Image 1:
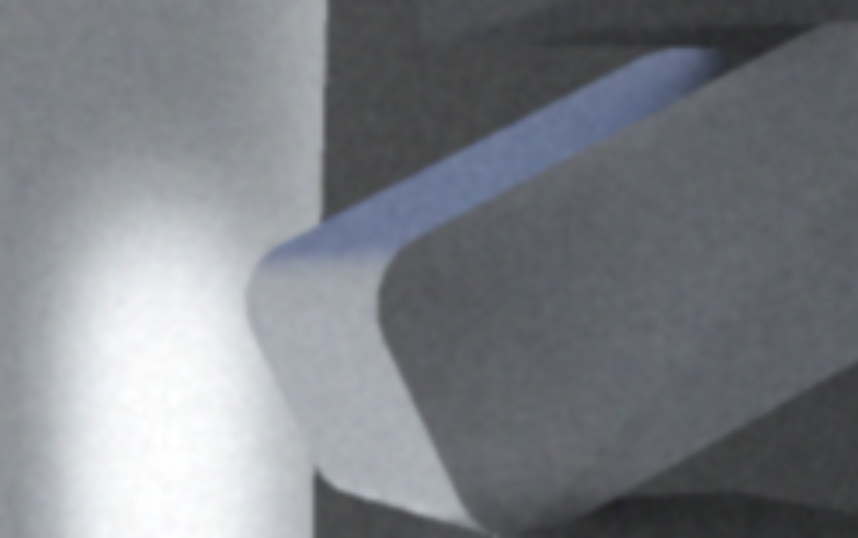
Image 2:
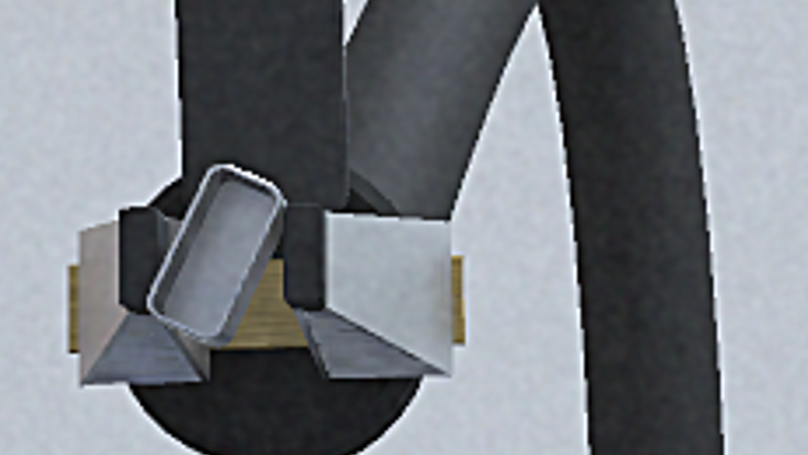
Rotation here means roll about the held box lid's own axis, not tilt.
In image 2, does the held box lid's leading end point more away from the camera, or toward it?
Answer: toward
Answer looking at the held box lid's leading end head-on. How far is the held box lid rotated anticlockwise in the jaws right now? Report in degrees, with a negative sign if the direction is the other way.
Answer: -25.7
